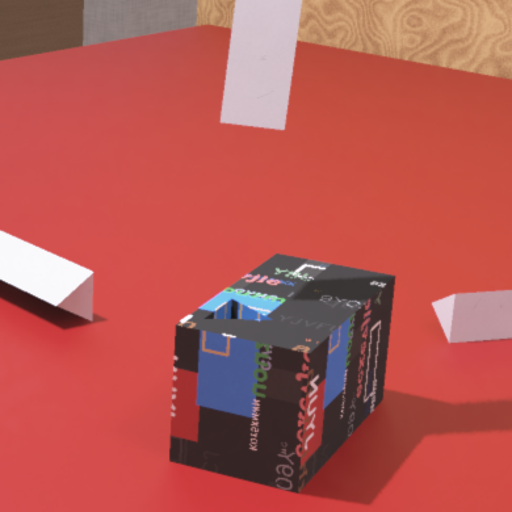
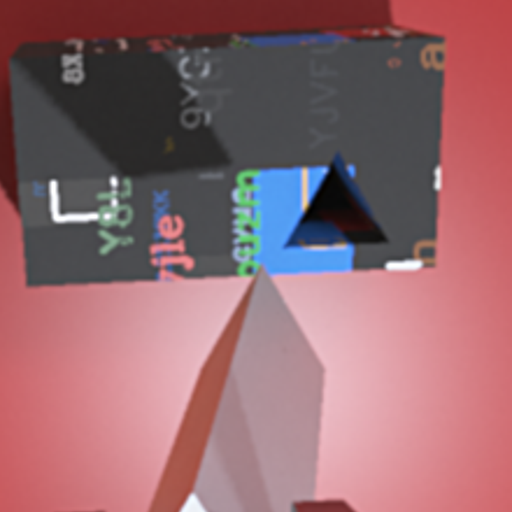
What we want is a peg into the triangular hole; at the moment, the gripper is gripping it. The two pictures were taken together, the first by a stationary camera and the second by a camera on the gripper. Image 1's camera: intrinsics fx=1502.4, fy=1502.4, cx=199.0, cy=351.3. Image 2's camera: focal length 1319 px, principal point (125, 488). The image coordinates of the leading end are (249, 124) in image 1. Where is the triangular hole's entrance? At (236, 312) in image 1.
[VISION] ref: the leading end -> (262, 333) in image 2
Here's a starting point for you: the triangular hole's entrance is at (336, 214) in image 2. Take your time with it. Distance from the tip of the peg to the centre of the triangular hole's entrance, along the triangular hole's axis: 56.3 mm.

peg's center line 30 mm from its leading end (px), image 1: (262, 31)
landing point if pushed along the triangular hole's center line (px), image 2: (229, 260)
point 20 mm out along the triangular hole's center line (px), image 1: (239, 253)
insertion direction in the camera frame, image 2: [-0.03, -0.38, 0.93]
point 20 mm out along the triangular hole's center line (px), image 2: (355, 233)
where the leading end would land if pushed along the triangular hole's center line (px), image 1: (239, 287)
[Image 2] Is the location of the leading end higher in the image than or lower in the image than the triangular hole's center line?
lower
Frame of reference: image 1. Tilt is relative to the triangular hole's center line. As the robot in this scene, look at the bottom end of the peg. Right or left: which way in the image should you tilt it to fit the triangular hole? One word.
right
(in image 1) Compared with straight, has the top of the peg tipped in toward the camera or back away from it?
It has tipped 10 degrees back away from the camera.
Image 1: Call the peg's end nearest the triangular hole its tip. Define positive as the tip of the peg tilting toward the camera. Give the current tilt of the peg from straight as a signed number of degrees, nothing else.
10
